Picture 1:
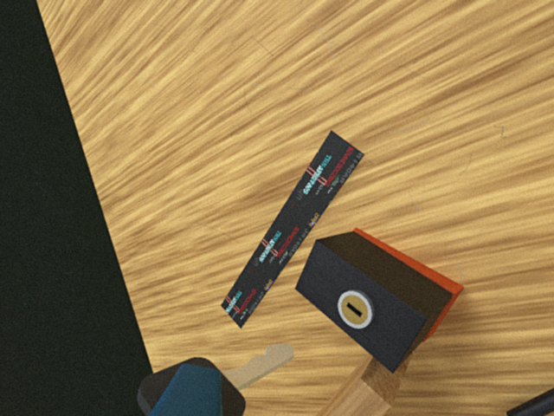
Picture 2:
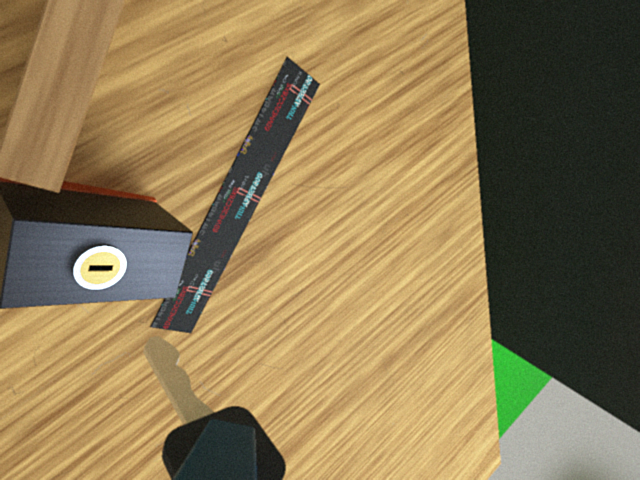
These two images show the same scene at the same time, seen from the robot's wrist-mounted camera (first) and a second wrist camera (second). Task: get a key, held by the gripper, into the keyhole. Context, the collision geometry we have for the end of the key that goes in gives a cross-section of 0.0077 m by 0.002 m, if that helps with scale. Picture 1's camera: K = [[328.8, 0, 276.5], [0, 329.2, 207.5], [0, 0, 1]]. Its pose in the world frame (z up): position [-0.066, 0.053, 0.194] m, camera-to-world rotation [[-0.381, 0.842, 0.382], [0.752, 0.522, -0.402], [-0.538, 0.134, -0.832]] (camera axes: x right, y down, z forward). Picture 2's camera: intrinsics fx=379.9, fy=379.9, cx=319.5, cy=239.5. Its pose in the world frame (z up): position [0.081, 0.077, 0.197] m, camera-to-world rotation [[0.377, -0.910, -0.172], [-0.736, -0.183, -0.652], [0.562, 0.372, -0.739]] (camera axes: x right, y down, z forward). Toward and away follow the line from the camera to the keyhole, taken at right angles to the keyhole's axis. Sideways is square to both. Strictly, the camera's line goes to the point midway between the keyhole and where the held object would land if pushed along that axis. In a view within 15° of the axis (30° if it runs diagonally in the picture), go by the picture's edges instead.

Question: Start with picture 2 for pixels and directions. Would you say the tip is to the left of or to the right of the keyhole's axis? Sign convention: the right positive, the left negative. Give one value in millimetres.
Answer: 0.0
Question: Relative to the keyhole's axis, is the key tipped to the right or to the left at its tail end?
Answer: Left
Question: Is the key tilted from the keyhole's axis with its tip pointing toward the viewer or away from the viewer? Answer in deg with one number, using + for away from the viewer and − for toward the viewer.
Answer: -4
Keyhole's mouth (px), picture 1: (354, 309)
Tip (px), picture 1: (290, 348)
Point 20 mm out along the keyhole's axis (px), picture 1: (331, 323)
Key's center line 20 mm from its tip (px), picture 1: (251, 368)
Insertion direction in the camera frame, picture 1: [0.66, -0.06, 0.75]
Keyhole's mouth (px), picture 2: (101, 268)
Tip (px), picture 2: (153, 339)
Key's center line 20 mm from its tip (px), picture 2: (183, 388)
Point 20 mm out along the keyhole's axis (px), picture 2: (120, 294)
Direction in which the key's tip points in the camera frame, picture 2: [-0.64, -0.47, 0.61]
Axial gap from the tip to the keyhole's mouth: 47.1 mm
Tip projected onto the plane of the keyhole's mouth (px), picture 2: (101, 268)
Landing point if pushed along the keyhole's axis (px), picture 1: (354, 309)
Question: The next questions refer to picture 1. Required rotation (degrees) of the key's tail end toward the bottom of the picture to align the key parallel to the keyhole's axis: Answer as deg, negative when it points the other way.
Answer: +2
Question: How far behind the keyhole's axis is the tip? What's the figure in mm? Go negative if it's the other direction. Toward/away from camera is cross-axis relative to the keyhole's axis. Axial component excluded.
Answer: -0.1
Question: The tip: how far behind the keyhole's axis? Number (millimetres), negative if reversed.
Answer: -0.1
